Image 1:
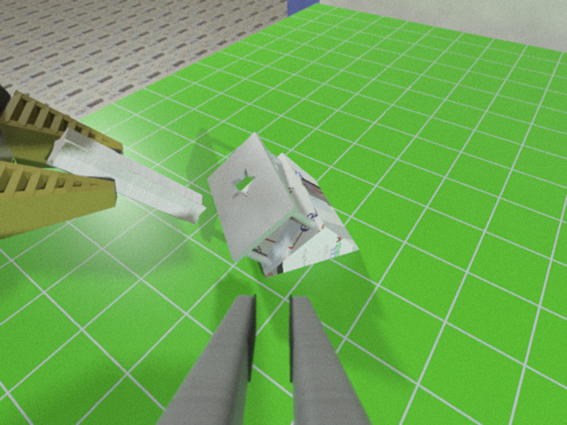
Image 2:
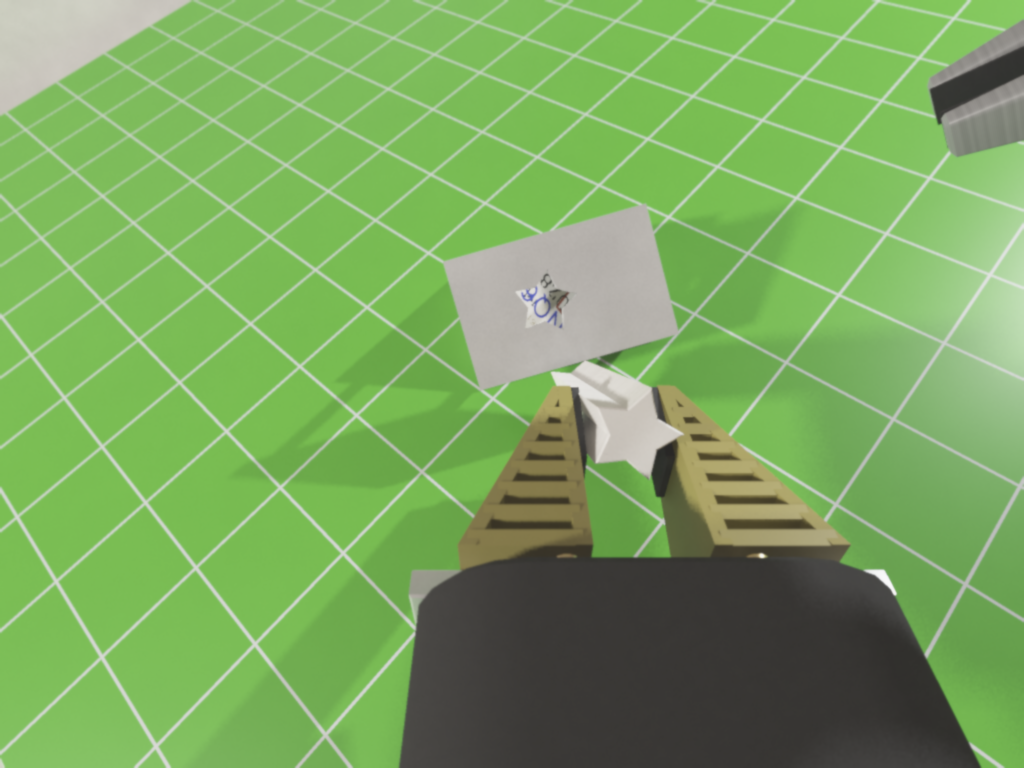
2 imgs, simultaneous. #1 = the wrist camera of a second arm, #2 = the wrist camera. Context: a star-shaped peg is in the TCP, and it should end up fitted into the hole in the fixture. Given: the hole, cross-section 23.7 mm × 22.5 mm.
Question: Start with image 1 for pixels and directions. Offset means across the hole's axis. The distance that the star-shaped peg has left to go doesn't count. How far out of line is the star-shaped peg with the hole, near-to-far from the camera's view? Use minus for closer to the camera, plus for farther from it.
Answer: +14.6 mm

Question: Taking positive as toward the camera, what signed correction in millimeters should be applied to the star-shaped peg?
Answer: +14.6 mm

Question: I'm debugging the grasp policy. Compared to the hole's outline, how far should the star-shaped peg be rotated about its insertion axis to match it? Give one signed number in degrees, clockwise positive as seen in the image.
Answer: -16°

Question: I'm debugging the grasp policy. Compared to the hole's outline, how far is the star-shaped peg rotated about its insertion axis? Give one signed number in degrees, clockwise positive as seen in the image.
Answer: 16°

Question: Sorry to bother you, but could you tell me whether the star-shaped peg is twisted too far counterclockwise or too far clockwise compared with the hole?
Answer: Clockwise

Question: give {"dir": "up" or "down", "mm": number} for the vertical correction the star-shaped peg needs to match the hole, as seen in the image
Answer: {"dir": "up", "mm": 29.7}
